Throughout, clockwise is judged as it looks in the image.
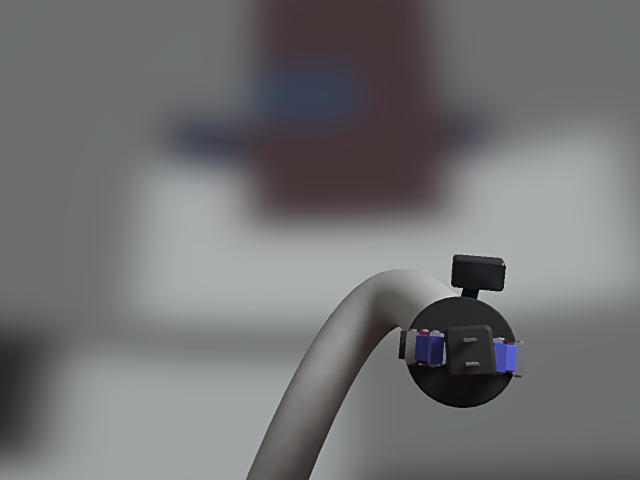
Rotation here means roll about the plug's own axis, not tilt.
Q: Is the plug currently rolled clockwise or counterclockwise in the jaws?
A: counterclockwise
